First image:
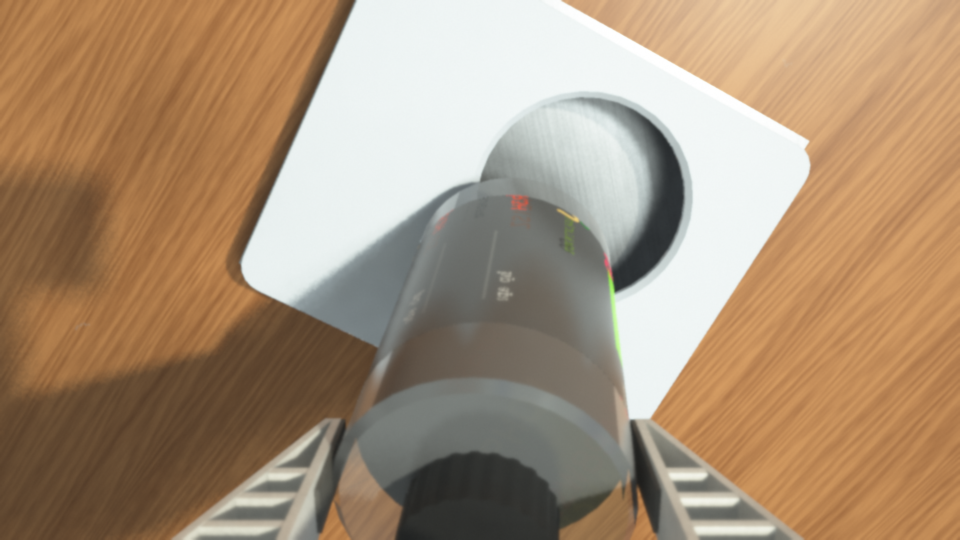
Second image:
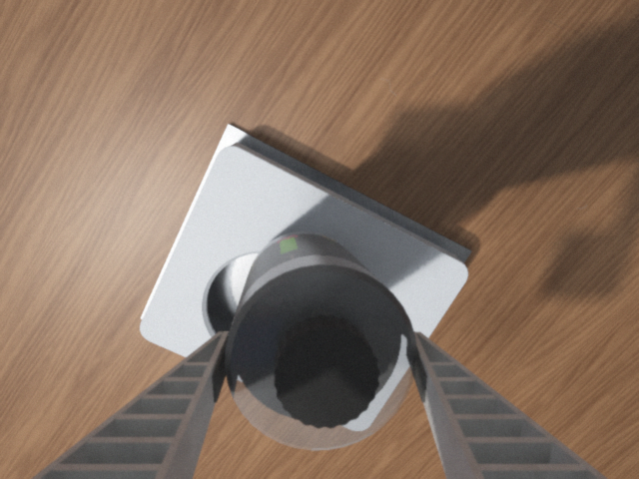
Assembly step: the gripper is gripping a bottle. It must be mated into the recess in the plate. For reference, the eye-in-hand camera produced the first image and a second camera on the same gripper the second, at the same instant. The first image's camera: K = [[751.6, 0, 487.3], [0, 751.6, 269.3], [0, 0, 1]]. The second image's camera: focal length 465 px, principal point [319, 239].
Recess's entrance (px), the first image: [581, 204]
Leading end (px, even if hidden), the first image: [513, 265]
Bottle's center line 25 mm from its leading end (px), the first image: [508, 305]
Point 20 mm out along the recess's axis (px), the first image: [589, 219]
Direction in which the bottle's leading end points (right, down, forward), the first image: [0.09, -0.46, 0.88]
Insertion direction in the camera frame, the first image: [0.00, -0.30, 0.95]
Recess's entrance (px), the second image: [265, 311]
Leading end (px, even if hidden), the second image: [304, 287]
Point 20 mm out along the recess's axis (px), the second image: [261, 328]
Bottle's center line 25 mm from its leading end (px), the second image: [307, 298]
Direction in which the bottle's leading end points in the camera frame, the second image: [-0.09, -0.12, 0.99]
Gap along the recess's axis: 7.9 mm
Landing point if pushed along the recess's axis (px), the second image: [304, 281]
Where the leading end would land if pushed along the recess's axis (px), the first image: [512, 258]
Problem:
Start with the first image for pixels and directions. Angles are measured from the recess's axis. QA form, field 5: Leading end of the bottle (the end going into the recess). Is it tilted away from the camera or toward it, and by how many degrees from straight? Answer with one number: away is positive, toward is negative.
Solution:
-8°
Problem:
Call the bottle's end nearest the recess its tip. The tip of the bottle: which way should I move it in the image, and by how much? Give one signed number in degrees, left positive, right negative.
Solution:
8°
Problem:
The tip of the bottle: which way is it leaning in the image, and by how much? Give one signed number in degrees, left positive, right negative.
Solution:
-8°
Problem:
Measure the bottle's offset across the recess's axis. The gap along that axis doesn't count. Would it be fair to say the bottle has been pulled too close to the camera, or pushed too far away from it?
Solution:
pushed
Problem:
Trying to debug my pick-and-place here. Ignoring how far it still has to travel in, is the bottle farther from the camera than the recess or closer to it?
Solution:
Farther
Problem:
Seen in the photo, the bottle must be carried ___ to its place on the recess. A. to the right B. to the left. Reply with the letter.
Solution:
A
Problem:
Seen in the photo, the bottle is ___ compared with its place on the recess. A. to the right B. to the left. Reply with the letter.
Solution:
B
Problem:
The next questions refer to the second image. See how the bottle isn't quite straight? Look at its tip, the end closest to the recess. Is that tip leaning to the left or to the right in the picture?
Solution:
Left
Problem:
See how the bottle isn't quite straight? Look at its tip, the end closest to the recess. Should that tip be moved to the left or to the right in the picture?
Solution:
Right
